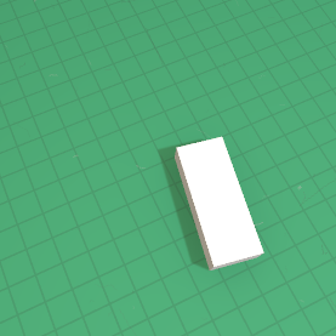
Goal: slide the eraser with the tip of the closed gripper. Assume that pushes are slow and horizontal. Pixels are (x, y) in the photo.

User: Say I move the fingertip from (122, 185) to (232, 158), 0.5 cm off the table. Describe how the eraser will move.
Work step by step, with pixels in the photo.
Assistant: In the photo, it goes mostly right.
The center of mass is at (216, 201).
The push's line passes above the center of mass.
Pushing right, above the center of mass, turns it clockwise.
Answer: It slides, and turns clockwise by about 50° (seen from above).
